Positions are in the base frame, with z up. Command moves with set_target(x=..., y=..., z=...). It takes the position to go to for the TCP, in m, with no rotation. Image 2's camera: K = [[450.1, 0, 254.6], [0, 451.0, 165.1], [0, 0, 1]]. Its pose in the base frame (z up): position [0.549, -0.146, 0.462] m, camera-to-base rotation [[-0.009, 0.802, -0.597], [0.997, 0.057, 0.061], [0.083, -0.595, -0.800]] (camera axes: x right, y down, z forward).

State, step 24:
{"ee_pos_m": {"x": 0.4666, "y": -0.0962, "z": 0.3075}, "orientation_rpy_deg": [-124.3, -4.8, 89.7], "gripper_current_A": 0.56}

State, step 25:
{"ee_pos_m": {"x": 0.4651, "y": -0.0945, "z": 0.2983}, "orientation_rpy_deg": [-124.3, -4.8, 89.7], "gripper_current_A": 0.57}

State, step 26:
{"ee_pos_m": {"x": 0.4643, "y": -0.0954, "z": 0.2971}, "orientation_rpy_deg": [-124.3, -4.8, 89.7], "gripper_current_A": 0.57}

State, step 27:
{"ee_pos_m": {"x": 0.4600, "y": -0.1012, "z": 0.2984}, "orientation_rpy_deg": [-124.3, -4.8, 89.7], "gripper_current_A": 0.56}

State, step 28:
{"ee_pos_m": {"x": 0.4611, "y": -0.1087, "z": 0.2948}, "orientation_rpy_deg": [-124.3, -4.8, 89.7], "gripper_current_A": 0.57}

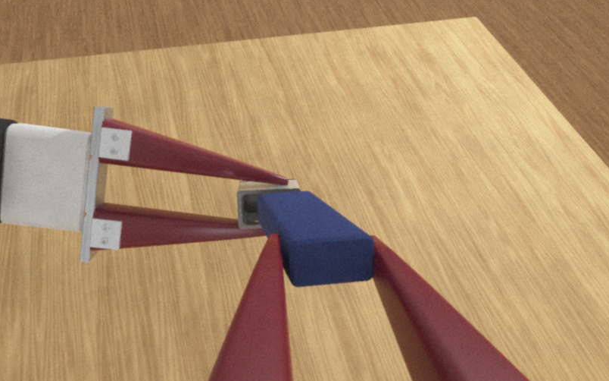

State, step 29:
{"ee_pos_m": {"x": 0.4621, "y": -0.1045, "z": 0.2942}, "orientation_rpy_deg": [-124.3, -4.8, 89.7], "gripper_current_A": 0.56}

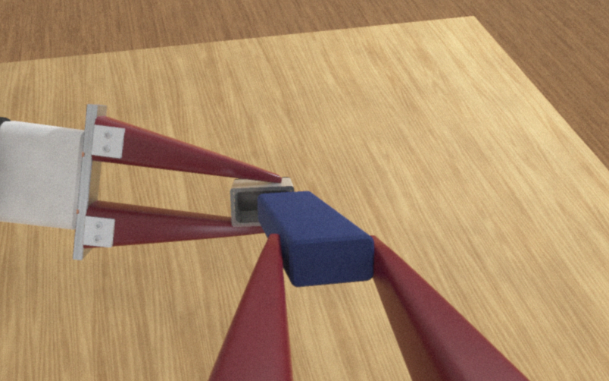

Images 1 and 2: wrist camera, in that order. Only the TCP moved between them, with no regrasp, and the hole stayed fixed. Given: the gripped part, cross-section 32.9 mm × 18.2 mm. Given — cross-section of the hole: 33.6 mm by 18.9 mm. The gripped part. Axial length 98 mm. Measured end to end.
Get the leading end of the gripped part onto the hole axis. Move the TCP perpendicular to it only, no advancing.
set_target(x=0.4627, y=-0.1176, z=0.2924)
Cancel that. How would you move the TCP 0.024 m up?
set_target(x=0.4621, y=-0.1045, z=0.3182)
